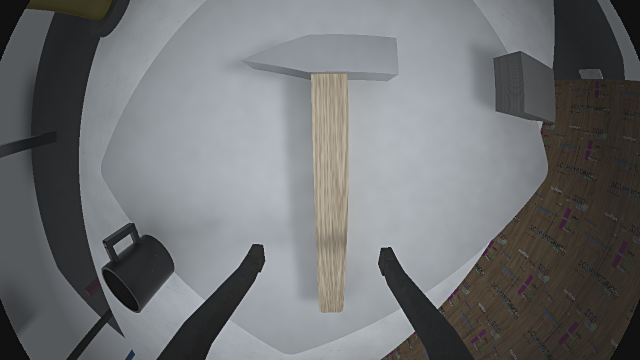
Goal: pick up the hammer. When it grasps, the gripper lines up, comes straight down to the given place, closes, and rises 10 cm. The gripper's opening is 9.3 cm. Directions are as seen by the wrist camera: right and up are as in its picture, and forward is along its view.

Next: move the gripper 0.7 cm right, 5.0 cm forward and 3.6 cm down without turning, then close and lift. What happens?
It swings in the fingers, since they grip too far from its center of mass.

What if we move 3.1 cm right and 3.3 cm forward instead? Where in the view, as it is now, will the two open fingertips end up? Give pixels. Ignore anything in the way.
(305, 242) and (400, 242)

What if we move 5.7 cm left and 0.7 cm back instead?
(200, 249) and (308, 261)
